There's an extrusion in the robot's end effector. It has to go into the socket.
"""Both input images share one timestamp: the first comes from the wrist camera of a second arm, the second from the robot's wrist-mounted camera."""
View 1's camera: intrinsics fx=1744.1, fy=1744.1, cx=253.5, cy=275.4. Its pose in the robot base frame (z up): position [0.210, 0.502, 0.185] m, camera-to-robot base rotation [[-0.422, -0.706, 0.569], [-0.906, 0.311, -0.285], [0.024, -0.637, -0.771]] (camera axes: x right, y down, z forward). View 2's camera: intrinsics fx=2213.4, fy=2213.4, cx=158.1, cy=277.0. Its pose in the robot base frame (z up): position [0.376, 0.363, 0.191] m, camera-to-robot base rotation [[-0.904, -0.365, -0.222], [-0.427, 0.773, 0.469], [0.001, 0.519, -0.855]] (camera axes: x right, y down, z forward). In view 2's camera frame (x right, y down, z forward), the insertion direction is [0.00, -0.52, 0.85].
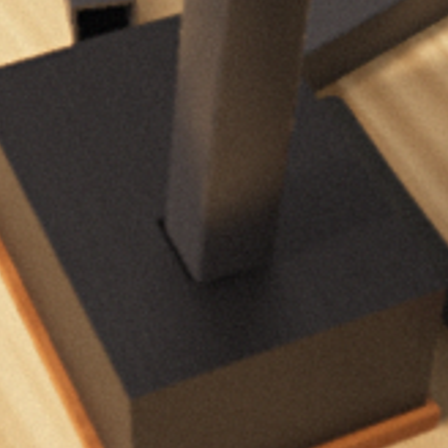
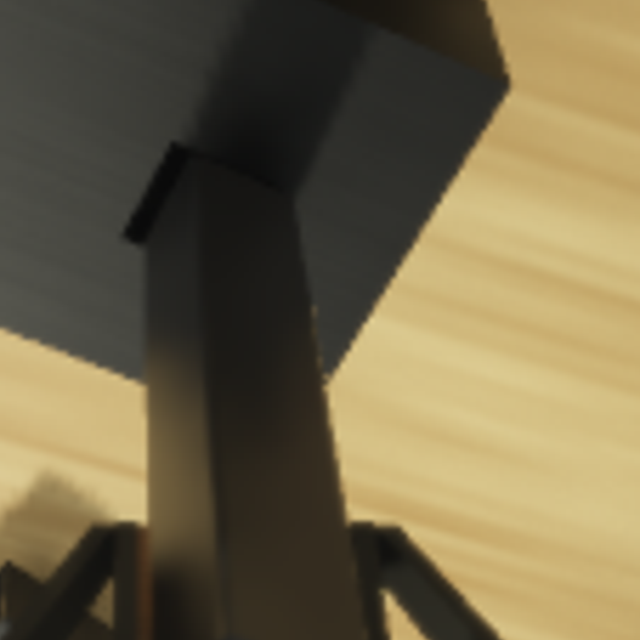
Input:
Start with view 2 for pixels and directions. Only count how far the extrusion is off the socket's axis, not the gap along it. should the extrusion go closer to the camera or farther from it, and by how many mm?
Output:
closer to the camera, 0.8 mm
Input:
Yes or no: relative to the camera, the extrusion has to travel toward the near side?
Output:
Yes
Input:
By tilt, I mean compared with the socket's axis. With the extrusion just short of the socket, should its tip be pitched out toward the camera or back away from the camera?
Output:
Out toward the camera
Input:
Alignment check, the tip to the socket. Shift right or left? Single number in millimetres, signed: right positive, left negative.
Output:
-1.5
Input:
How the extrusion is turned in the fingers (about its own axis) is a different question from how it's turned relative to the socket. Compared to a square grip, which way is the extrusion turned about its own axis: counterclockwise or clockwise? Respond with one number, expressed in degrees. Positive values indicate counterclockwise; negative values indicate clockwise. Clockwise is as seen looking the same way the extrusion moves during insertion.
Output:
-26
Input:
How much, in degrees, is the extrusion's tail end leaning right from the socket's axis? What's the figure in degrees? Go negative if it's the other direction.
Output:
1
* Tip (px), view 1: (218, 243)
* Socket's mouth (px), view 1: (213, 237)
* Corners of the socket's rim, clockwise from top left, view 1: (155, 220), (234, 194), (271, 254), (190, 282)
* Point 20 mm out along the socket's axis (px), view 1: (214, 118)
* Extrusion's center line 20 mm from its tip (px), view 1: (233, 116)
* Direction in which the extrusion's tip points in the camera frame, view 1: [-0.09, 0.68, 0.73]
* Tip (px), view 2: (218, 224)
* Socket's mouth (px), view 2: (200, 212)
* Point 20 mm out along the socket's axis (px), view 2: (205, 340)
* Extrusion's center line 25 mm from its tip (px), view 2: (231, 363)
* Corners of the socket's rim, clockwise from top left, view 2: (171, 140), (283, 187), (228, 282), (119, 238)
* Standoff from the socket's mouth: 0.7 mm
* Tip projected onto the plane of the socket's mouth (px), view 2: (218, 220)
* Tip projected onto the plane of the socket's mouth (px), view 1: (218, 247)
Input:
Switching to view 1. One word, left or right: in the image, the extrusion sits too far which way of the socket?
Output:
right
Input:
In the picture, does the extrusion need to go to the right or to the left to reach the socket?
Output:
It needs to go to the left.
